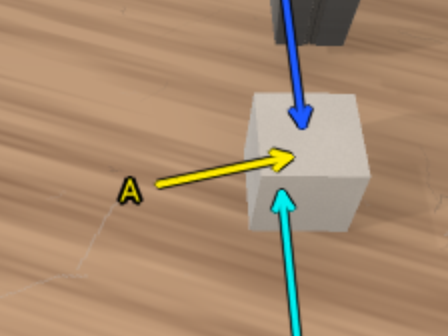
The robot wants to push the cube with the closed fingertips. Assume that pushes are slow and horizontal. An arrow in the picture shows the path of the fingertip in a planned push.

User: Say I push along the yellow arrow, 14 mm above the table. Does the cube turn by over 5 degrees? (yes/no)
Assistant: no
